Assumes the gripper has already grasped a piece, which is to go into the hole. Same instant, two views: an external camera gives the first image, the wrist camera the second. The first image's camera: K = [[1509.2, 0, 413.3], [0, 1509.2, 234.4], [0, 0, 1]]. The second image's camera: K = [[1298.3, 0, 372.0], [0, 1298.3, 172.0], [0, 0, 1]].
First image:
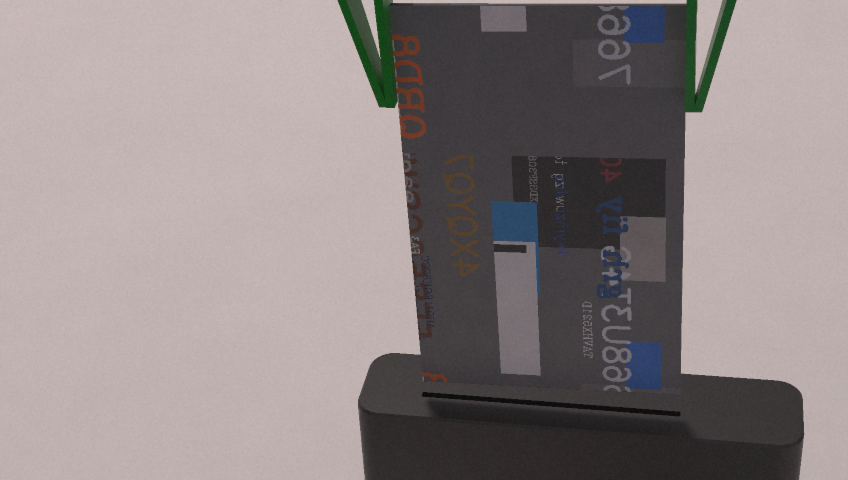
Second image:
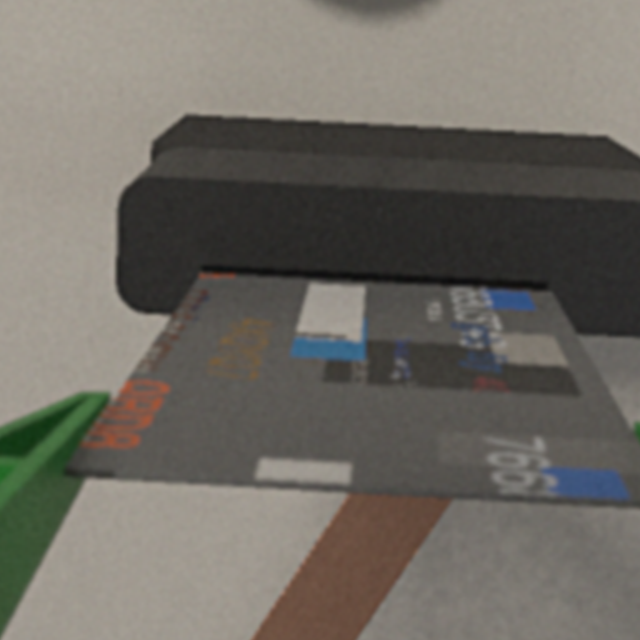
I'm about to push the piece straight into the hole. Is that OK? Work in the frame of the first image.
Yes. It's lined up and straight, so guide it straight in.
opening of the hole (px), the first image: [549, 404]
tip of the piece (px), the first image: [549, 387]
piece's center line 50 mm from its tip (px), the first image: [541, 178]
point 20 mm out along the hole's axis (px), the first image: [548, 327]
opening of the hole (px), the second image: [375, 278]
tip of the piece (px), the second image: [376, 285]
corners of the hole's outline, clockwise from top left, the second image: [205, 264], [543, 281], [543, 291], [205, 274]
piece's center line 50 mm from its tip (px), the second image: [373, 376]
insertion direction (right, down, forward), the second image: [-0.02, -0.15, 0.99]
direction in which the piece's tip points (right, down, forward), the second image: [0.01, -0.12, 0.99]
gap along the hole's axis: 4.7 mm
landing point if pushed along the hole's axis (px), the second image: [376, 279]
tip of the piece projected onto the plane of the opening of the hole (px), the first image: [549, 404]
